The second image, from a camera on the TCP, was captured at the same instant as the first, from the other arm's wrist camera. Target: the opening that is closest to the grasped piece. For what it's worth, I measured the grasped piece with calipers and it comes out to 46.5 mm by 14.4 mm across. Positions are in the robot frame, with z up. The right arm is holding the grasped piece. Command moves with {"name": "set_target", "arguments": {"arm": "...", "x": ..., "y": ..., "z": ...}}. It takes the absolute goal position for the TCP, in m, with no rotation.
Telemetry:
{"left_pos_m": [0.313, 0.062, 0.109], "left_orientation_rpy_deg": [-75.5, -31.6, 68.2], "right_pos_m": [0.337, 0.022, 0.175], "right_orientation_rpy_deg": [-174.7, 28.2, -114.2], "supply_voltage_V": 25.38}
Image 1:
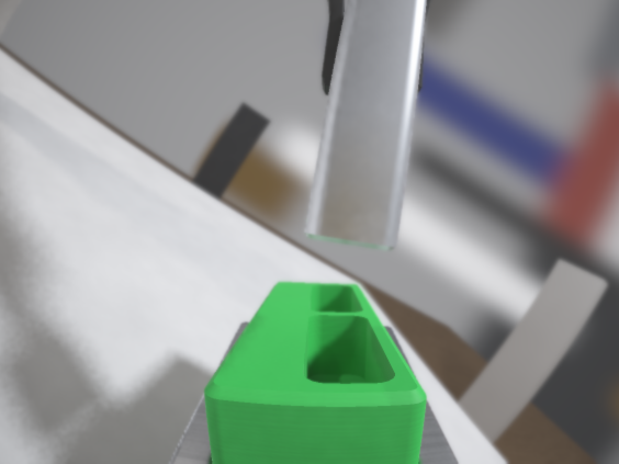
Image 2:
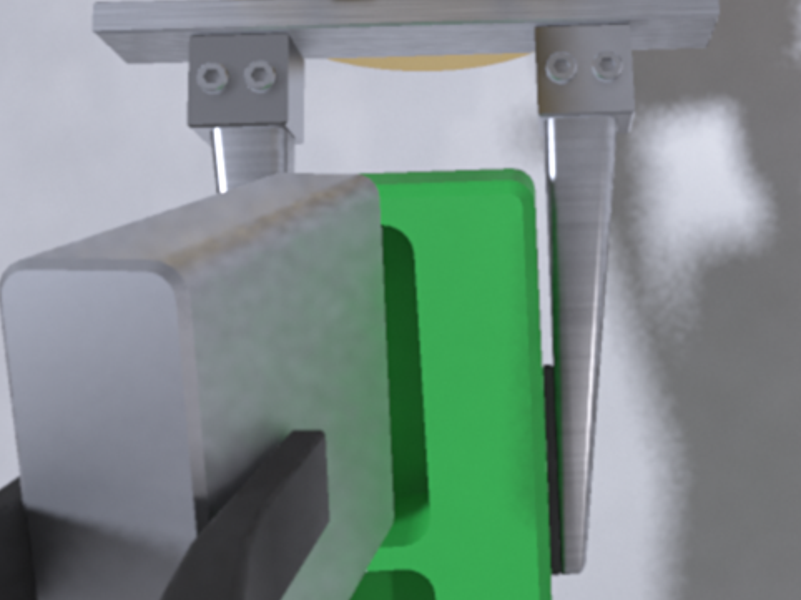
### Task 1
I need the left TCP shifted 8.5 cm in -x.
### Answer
{"name": "set_target", "arguments": {"arm": "left", "x": 0.228, "y": 0.062, "z": 0.109}}
